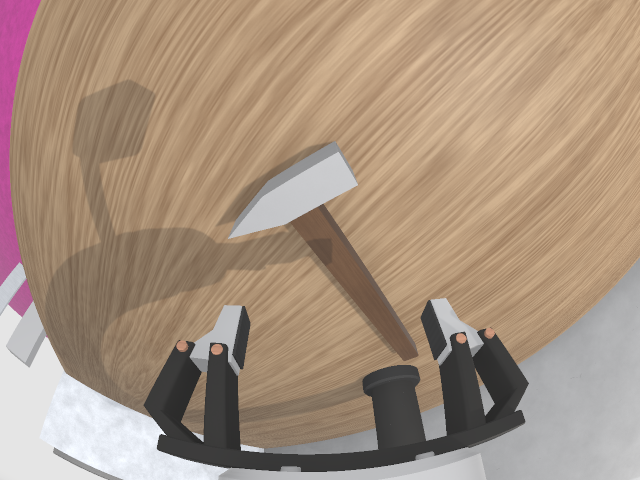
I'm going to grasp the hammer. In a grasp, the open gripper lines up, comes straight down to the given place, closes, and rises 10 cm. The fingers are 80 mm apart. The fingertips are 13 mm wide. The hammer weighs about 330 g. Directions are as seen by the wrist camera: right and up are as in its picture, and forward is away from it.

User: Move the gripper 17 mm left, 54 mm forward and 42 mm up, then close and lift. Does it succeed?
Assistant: No

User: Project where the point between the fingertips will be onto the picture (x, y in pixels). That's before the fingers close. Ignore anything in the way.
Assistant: [305, 224]

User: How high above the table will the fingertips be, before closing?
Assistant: 16 mm
